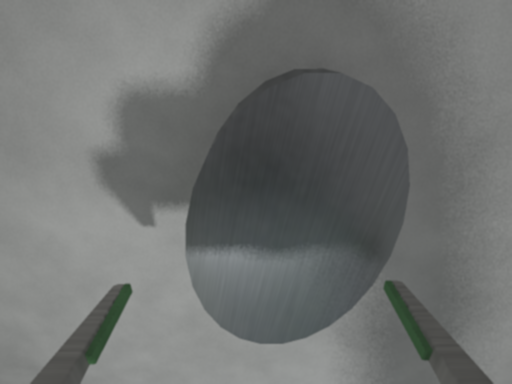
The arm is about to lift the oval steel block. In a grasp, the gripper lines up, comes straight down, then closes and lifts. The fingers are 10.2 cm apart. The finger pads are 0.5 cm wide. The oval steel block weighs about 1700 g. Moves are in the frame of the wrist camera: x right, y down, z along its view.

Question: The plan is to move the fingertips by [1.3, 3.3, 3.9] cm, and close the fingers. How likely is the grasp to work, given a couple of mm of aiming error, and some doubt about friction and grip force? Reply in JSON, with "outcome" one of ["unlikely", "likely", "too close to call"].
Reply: {"outcome": "unlikely"}

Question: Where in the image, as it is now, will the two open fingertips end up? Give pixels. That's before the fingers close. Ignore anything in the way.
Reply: [188, 324] and [375, 322]

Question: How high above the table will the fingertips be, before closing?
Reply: 1.3 cm
